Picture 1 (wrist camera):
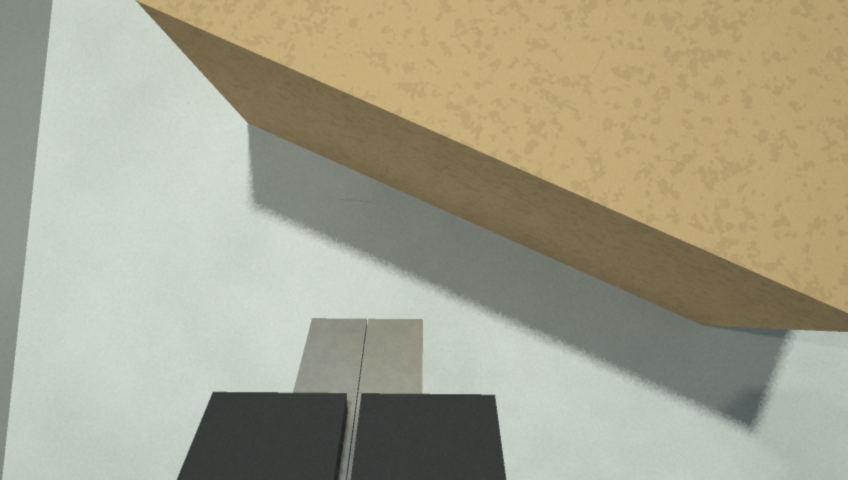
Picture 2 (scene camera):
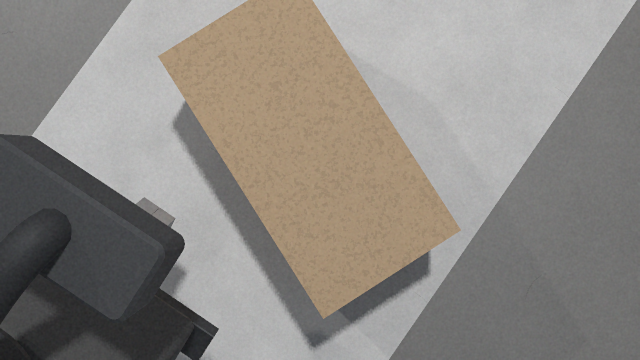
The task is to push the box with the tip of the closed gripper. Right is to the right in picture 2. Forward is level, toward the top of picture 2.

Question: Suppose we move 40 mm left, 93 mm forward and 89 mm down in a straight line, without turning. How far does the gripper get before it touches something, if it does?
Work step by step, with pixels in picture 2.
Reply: Path of the gripper's tip: (158, 213) to (138, 82)
Height above the table: 100 mm to 11 mm
Nothing is in the way.
Answer: All the way
